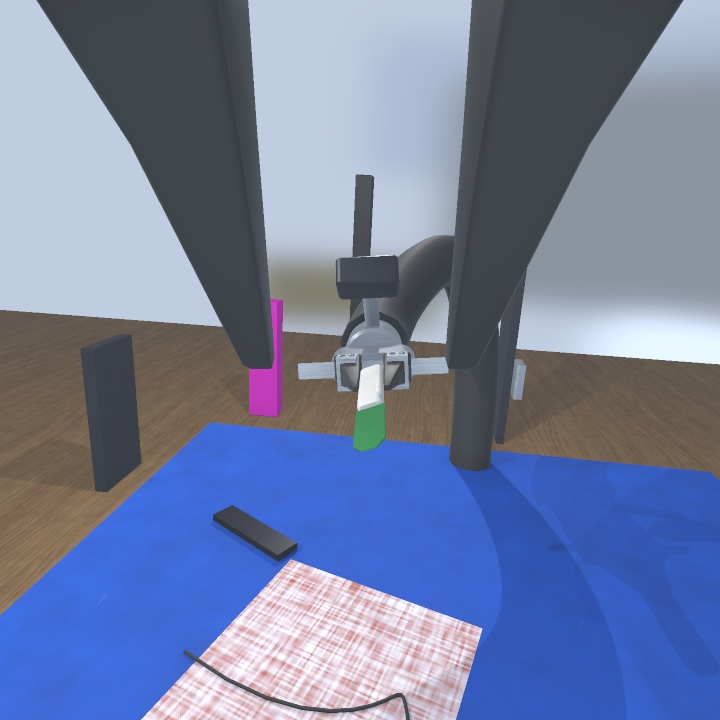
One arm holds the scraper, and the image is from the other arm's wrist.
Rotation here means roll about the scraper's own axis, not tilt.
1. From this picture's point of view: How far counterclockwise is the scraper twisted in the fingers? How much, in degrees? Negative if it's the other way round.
+17
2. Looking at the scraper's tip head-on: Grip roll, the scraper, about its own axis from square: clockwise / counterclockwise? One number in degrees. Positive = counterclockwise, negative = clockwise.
+17
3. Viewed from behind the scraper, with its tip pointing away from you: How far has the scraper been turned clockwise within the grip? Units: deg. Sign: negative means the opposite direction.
+17
